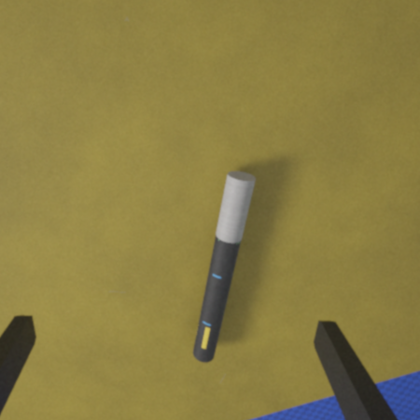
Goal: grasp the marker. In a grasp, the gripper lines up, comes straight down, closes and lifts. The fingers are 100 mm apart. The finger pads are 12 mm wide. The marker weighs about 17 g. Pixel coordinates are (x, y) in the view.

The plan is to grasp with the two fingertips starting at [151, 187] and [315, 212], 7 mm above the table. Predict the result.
It's held firmly, and lifts cleanly.
